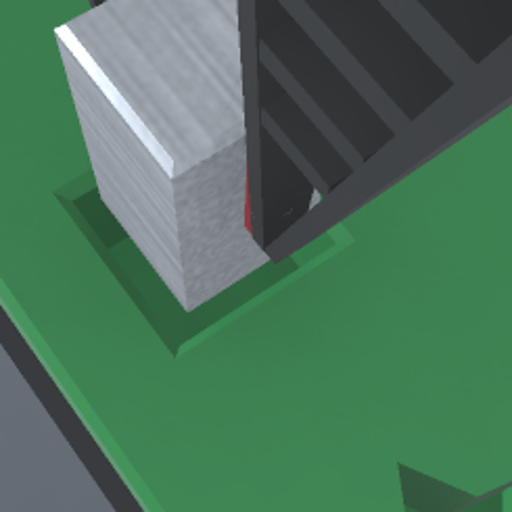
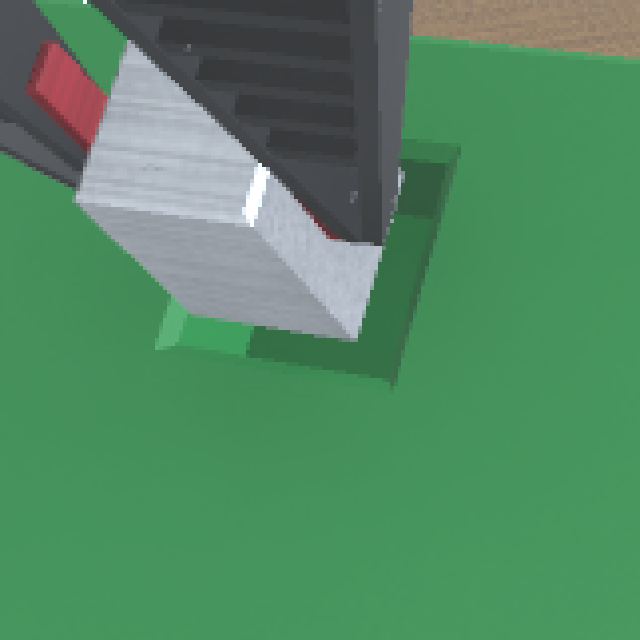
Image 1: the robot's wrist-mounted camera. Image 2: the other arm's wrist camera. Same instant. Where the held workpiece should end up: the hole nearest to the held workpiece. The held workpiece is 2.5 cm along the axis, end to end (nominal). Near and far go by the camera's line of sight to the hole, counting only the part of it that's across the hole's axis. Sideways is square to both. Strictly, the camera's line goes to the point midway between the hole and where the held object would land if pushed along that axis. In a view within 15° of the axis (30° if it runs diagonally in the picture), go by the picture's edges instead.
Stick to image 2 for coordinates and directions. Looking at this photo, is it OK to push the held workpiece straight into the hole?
Yes. It's lined up and straight, so slide it straight in.
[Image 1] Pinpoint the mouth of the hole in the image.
(203, 216)
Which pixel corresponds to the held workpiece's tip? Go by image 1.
(207, 219)
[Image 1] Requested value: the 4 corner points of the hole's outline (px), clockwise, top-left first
(69, 194), (226, 102), (338, 237), (178, 341)
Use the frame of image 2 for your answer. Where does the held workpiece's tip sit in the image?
(300, 247)
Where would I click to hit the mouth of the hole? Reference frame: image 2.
(306, 248)
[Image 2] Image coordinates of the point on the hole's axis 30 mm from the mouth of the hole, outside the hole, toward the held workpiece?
(166, 86)
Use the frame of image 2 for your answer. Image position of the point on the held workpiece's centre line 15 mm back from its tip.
(235, 172)
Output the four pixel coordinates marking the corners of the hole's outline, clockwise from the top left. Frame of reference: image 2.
(236, 131), (443, 157), (382, 374), (171, 338)
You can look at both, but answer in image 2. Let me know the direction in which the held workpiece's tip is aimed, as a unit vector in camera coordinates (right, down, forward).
[0.33, 0.37, 0.87]
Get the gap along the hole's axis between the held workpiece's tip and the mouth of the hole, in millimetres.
0
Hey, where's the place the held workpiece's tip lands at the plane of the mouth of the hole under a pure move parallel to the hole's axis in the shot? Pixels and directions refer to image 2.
(301, 248)
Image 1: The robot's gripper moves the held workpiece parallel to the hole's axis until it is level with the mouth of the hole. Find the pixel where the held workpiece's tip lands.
(207, 219)
